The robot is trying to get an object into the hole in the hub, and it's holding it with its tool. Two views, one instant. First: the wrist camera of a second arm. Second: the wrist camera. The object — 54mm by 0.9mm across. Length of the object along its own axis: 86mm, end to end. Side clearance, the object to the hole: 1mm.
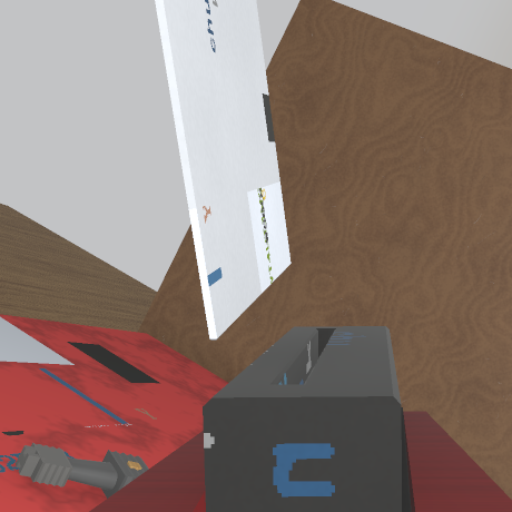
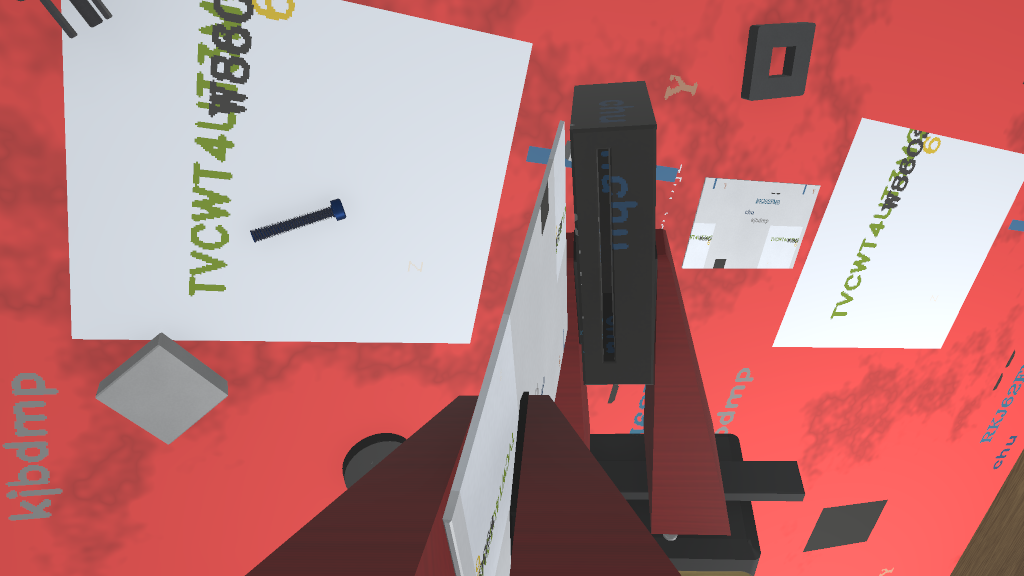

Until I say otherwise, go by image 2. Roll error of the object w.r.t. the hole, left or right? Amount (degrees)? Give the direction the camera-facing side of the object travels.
Right, 3°
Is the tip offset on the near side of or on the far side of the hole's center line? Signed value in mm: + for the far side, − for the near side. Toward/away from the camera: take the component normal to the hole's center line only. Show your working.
Image 2: tip at [564, 236], hole at [606, 265]
Image 1: tip at [259, 293], hole at [312, 348]
Let g be the gap along the axis, d the offset away from image 2's camera, and s the offset to the right in image 2
s ≈ -9.6 mm
In image 2 it looks -6.6 mm out along the axis: 0.48 g + 0.88 d + 0.06 s = -6.6
In image 1 it looks 8.6 mm out along the axis: 0.99 g - 0.12 d - 0.02 s = 8.6
Solving: g = 7.2 mm, d = -10.8 mm
Answer: -10.8
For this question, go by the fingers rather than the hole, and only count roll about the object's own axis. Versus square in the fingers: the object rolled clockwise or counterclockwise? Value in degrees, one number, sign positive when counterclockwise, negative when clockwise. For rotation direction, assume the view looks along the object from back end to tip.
1
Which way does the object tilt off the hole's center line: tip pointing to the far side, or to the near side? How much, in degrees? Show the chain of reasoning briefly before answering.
If it were straight, the object would be seen about 26° from end-on
It's seen about 35° from end-on
Its back end leans 35 - 26 = 9° to the far side, so its tip points to the near side
Answer: Near side, 9°
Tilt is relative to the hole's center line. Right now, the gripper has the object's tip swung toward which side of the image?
Right
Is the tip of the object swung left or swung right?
It's swung right.
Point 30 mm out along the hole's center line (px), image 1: [308, 128]
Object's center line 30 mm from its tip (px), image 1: [230, 90]
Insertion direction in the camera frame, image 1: [0.01, 1.00, 0.09]
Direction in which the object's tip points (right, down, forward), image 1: [0.11, 0.97, 0.23]
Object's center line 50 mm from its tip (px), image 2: [525, 414]
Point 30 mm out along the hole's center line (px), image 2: [608, 339]
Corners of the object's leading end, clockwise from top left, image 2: [560, 126], [564, 127], [567, 324], [563, 324]
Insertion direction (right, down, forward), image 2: [0.09, -0.51, 0.86]
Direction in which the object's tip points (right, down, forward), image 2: [0.17, -0.63, 0.76]
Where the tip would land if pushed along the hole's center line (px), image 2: [565, 222]
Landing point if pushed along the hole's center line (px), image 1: [261, 339]
